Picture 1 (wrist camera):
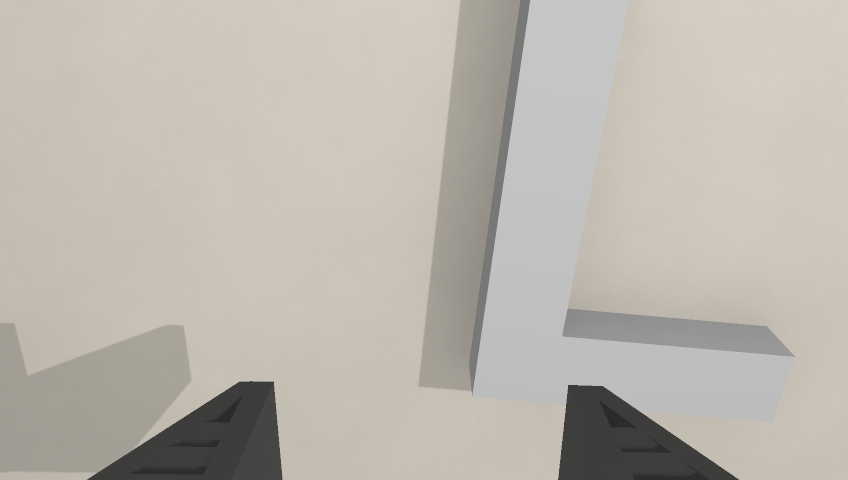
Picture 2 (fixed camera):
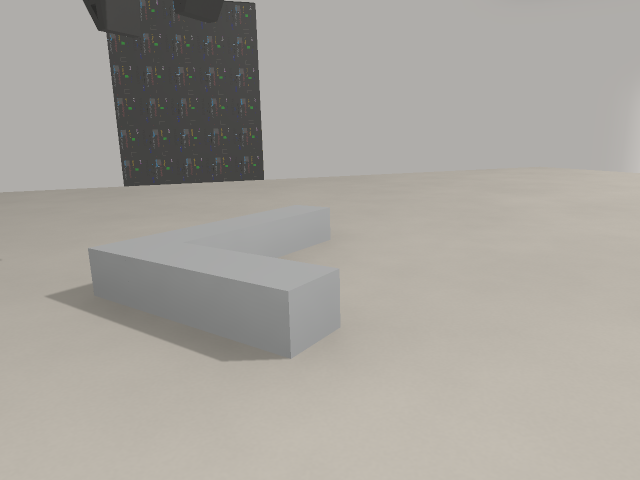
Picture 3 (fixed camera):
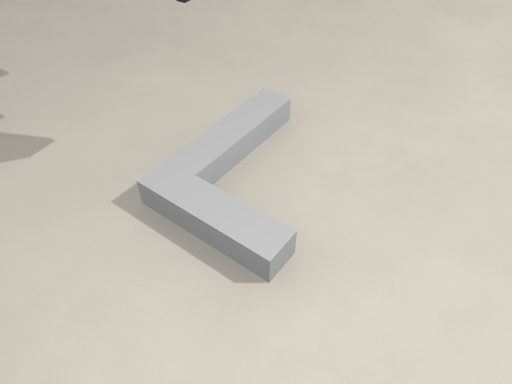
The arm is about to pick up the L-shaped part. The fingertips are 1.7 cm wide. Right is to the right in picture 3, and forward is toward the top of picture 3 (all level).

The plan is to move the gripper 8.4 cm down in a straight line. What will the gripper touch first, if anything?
The L-shaped part
